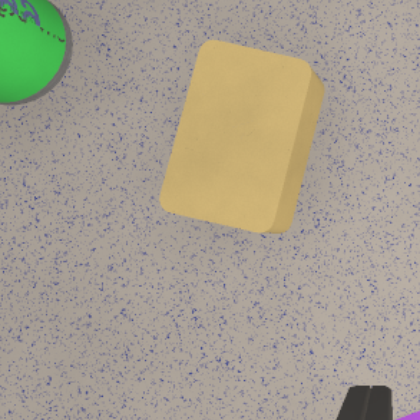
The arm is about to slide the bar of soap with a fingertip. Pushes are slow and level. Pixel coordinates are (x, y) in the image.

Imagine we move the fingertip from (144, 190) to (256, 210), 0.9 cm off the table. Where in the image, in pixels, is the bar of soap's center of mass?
(247, 140)

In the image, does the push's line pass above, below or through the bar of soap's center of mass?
Below it

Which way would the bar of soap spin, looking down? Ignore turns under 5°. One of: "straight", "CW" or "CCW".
CCW
